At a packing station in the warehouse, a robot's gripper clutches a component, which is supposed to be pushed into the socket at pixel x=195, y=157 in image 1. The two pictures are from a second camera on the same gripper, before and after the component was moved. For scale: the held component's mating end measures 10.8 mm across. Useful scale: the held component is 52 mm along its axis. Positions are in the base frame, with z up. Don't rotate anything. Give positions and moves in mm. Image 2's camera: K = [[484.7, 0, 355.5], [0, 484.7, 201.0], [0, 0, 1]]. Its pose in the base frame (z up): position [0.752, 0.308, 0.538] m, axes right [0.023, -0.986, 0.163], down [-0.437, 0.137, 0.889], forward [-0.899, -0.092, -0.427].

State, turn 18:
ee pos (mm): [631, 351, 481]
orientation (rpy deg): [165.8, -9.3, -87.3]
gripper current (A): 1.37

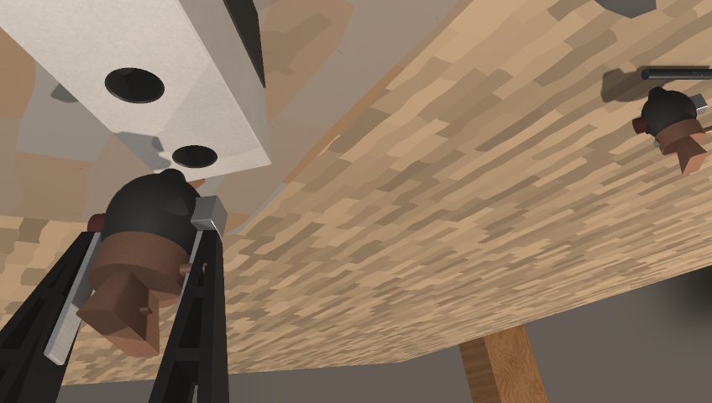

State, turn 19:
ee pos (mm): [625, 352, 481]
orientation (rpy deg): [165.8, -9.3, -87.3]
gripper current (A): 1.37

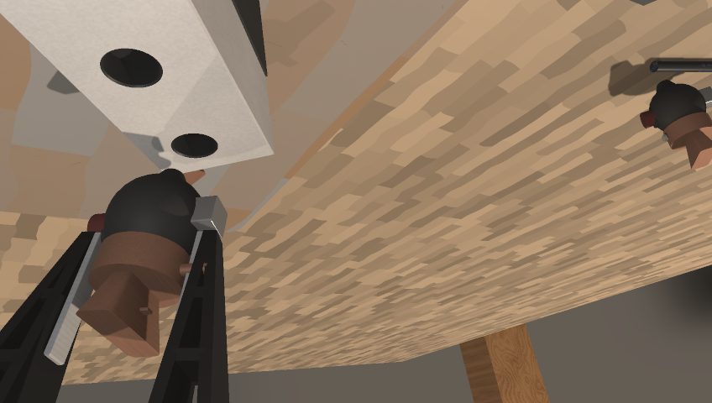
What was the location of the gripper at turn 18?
[631, 351, 481]
